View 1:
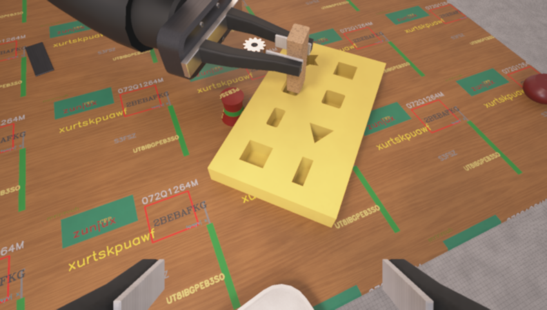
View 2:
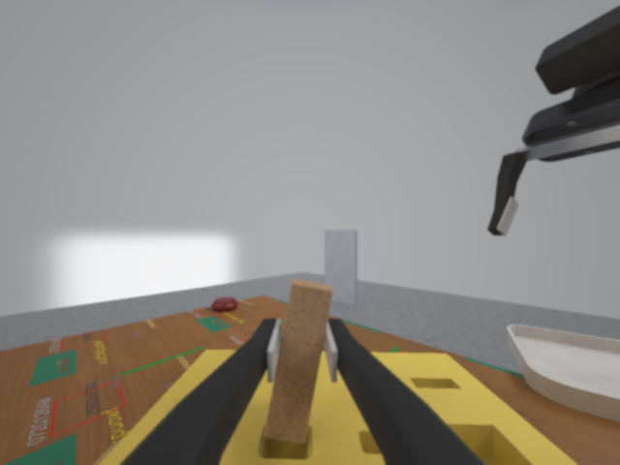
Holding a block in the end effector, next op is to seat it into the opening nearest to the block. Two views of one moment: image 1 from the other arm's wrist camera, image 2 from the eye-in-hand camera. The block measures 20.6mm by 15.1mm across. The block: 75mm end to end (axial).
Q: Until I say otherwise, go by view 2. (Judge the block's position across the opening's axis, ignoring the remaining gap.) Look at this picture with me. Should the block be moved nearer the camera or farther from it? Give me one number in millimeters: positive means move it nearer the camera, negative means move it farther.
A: +3.3 mm

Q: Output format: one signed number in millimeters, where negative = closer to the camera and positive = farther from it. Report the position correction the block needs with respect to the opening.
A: -3.3

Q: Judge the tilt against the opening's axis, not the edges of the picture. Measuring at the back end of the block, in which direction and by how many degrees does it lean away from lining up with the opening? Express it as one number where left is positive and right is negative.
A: -11°
